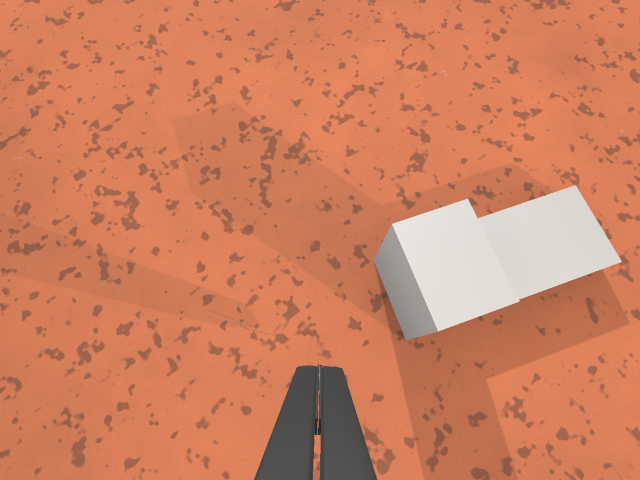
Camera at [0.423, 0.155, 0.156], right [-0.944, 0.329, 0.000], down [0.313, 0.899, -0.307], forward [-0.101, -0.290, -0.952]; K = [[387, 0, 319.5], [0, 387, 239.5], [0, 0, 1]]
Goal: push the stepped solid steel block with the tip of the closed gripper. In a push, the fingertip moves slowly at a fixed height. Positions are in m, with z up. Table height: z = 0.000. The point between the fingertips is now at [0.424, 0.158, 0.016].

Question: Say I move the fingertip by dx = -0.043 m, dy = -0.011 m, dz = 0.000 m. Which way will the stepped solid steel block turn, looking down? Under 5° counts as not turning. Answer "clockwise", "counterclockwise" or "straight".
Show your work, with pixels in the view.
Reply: The push goes from [319, 371] to [420, 301].
In the view, it goes mostly right.
The center of mass is at [470, 266].
The push's line passes through the center of mass.
Pushing right, through the center of mass, slides it with almost no turn.
Answer: straight
